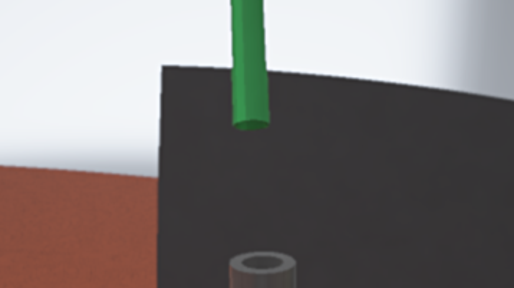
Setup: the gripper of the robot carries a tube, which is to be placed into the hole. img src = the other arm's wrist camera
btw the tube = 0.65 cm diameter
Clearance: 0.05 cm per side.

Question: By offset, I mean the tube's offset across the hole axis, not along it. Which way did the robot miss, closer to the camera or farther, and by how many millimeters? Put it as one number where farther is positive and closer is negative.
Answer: +10.8 mm

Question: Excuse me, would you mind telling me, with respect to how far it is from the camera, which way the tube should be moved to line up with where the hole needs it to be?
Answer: Nearer the camera

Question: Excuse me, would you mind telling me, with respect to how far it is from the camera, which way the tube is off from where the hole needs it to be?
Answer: Too far from the camera

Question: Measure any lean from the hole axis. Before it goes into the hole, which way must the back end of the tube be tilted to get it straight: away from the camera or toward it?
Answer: The back end must be tilted 24.2° toward the camera.

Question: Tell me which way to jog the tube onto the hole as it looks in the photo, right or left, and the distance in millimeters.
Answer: Right, 1.6 millimeters

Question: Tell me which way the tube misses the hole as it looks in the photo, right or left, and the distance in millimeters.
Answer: Left, 1.6 millimeters

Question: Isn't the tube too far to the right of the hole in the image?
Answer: No
